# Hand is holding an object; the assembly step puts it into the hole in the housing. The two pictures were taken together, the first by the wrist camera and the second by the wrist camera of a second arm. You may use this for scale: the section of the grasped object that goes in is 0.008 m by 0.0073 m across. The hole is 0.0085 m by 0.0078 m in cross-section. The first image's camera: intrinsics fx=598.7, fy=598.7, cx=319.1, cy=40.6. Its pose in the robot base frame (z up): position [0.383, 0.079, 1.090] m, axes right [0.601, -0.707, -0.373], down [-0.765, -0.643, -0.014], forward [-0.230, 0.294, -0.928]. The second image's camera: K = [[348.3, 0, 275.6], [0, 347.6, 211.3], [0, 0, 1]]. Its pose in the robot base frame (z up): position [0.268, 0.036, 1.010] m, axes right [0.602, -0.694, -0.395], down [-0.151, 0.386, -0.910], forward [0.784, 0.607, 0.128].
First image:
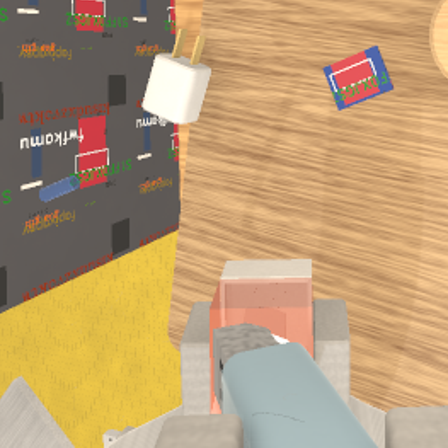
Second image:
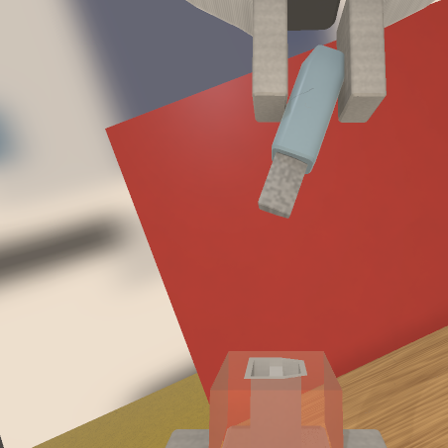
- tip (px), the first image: (240, 353)
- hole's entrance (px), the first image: (261, 361)
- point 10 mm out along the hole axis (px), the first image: (257, 394)
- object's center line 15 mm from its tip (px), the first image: (273, 418)
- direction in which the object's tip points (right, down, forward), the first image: [-0.35, 0.03, 0.94]
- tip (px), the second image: (273, 211)
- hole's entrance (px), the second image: (276, 367)
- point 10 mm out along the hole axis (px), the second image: (276, 305)
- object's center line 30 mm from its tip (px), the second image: (316, 91)
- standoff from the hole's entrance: 28 mm
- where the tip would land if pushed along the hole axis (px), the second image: (273, 342)
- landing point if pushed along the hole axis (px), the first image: (257, 271)
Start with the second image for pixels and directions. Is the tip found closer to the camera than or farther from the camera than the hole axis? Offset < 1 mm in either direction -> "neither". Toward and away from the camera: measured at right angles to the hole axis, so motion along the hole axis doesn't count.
farther
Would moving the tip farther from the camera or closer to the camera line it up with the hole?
closer
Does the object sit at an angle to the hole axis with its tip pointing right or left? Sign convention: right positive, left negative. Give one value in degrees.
-19
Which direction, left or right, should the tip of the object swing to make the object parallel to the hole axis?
right
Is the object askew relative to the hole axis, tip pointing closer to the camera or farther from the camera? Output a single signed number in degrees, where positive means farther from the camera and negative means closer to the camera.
-2
